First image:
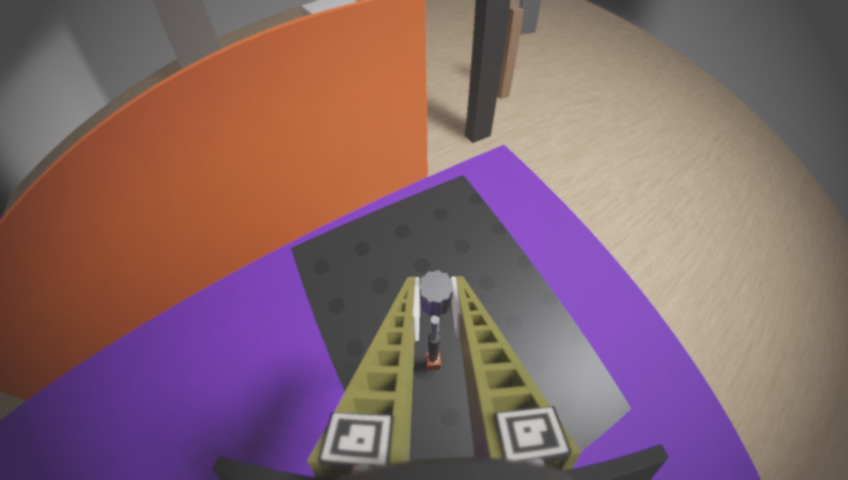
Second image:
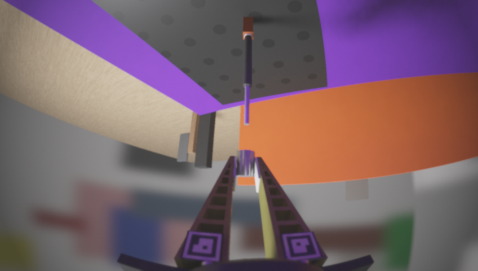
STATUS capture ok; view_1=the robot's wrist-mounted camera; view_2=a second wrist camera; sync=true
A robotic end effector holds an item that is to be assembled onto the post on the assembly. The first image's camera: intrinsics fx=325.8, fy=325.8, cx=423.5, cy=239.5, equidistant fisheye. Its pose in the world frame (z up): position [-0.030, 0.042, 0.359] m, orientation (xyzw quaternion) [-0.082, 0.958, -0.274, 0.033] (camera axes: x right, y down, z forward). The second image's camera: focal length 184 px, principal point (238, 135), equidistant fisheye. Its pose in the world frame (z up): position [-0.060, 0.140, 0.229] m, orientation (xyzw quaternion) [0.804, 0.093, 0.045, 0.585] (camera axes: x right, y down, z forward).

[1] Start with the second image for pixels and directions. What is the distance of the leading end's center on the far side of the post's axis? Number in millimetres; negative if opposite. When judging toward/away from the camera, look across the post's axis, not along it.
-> 1.2

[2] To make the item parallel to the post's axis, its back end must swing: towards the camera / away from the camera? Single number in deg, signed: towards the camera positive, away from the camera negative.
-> 0
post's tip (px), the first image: (435, 319)
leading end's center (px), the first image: (435, 302)
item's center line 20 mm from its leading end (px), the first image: (436, 288)
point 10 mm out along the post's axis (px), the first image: (435, 314)
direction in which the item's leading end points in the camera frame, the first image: [0.02, 0.53, 0.85]
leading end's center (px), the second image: (245, 151)
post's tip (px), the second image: (246, 124)
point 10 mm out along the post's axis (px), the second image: (246, 134)
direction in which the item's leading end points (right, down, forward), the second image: [0.04, -0.95, 0.31]
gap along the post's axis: 27.2 mm
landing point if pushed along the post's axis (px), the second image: (246, 124)
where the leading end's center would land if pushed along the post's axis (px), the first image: (434, 317)

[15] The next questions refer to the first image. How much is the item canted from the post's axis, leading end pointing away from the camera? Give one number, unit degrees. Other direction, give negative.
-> 0
